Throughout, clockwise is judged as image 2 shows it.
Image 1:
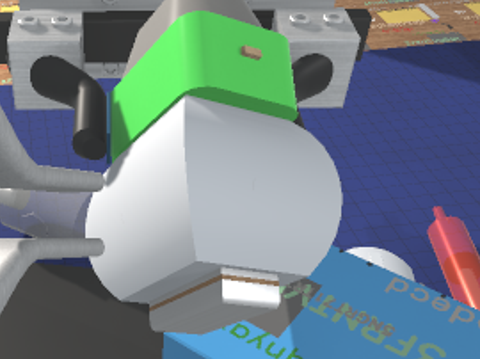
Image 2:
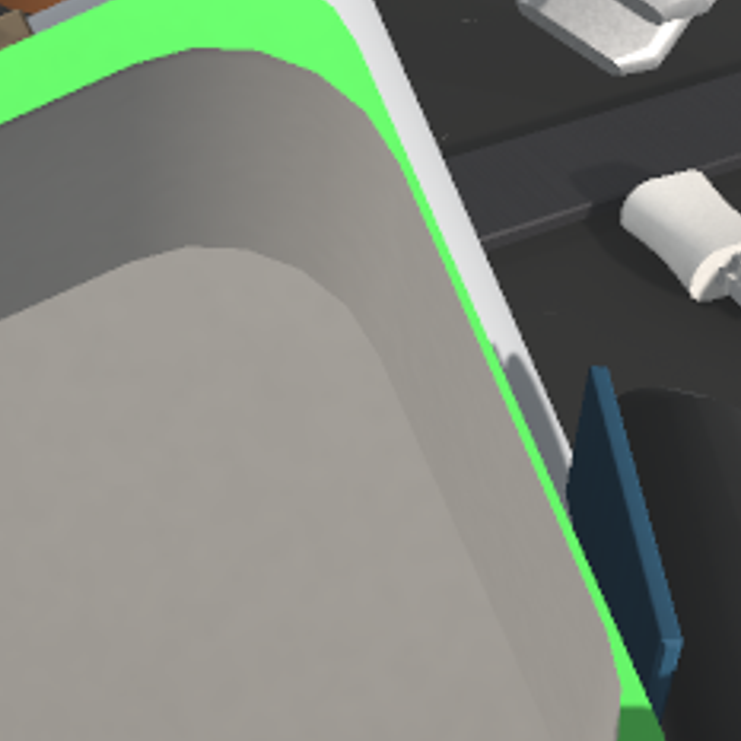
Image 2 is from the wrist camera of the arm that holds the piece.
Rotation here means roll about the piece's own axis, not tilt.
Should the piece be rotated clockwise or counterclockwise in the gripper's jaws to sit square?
Clockwise
